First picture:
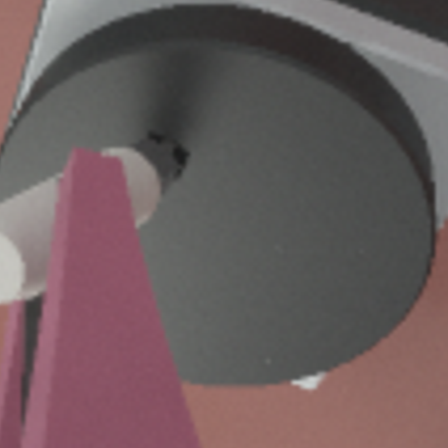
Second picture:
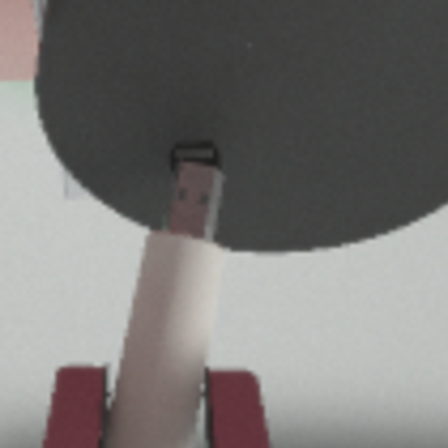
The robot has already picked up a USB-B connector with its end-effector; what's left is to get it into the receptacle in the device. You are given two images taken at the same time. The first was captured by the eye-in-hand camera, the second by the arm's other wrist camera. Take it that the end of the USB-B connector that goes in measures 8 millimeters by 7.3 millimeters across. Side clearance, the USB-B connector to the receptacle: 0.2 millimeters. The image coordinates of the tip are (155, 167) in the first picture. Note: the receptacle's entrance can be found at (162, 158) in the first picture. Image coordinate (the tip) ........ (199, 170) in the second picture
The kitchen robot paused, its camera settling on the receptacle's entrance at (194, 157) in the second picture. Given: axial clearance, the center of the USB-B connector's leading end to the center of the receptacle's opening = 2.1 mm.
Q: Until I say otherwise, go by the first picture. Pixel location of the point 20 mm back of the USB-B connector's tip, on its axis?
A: (101, 199)
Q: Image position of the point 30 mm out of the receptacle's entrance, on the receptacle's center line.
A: (127, 277)
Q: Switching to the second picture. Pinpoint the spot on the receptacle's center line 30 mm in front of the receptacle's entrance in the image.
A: (202, 325)
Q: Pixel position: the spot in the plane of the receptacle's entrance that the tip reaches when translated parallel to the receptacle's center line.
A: (198, 160)
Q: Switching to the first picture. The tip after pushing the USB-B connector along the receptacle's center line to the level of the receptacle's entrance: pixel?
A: (157, 160)
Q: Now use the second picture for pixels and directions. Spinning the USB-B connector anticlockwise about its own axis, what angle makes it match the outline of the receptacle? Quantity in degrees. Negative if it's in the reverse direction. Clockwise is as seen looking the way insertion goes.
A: 3.0
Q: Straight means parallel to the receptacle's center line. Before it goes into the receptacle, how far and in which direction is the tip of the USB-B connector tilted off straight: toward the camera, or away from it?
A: 20.5° toward the camera
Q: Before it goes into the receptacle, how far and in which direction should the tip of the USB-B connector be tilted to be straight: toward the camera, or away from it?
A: 20.5° away from the camera
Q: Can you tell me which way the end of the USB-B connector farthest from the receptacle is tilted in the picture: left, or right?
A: Left
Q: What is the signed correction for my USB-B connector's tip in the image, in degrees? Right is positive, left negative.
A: -13.1°
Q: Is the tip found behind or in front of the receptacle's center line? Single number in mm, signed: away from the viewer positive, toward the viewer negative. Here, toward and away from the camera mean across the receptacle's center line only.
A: 0.7
